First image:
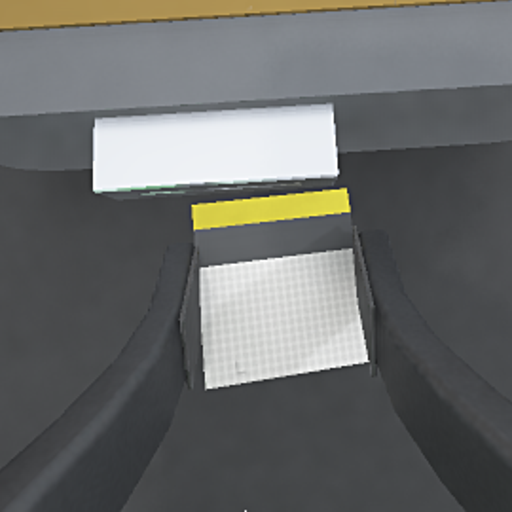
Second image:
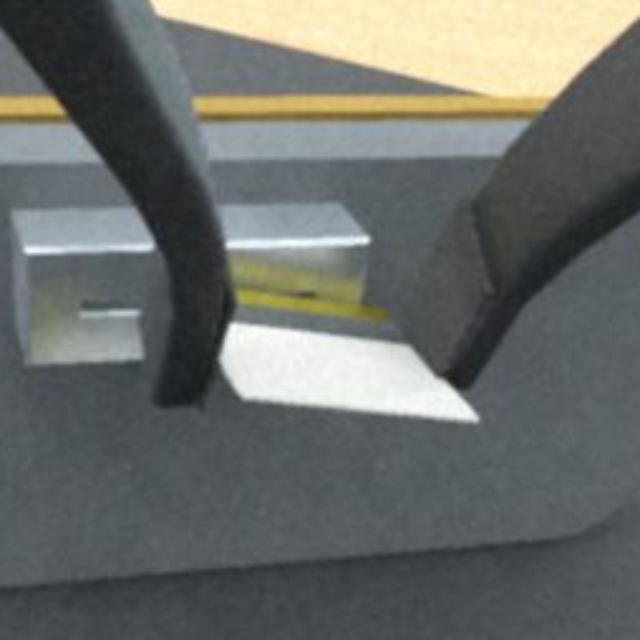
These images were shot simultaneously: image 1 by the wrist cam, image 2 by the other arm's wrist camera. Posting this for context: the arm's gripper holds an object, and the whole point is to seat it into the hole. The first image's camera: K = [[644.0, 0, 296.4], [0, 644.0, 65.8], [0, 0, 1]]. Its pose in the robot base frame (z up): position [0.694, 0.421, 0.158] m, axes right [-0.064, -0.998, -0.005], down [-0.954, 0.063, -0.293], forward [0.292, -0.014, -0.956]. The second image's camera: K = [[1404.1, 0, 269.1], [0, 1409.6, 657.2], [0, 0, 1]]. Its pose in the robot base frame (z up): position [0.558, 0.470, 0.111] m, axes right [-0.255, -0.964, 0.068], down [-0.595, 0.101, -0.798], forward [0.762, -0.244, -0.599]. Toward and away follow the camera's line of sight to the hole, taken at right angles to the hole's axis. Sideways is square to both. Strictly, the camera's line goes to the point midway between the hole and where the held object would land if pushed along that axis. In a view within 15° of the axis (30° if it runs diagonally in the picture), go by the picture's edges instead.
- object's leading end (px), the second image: (277, 297)
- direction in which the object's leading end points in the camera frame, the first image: [-0.12, -0.95, 0.29]
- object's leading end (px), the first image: (271, 196)

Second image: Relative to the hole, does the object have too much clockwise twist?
Yes.
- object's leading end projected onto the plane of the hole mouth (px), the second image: (272, 291)
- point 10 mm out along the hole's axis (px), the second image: (219, 340)

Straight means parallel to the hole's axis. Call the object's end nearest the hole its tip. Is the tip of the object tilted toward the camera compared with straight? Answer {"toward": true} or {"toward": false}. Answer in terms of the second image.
{"toward": true}

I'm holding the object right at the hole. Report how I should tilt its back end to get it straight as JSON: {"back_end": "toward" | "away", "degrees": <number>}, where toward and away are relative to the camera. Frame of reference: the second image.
{"back_end": "toward", "degrees": 2.0}
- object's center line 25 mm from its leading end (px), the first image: (288, 356)
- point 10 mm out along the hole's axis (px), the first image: (222, 249)
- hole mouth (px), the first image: (220, 188)

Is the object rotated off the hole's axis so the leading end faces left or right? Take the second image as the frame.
left

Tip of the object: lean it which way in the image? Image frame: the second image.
Right

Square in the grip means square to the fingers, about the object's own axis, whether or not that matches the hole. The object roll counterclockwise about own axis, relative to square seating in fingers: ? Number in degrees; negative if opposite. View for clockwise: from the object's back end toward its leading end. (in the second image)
-11.1
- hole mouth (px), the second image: (199, 303)
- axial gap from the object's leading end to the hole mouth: 2.0 mm
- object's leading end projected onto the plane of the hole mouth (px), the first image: (270, 184)

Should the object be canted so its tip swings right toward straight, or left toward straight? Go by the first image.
Right

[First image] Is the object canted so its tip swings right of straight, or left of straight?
Left
